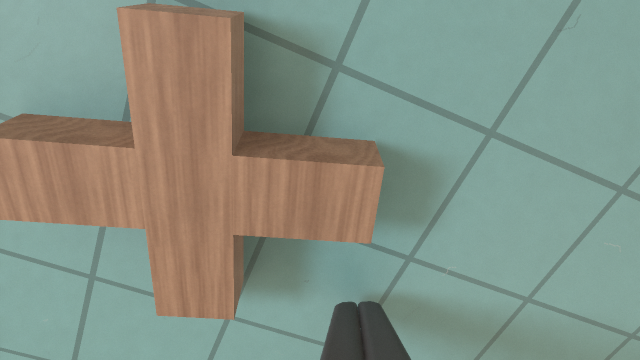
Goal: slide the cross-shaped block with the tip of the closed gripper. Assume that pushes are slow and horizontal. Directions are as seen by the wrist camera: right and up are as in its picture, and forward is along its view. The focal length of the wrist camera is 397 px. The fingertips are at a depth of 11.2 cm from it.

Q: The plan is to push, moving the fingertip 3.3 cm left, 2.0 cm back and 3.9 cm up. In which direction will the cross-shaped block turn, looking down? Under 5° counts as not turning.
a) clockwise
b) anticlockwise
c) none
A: b
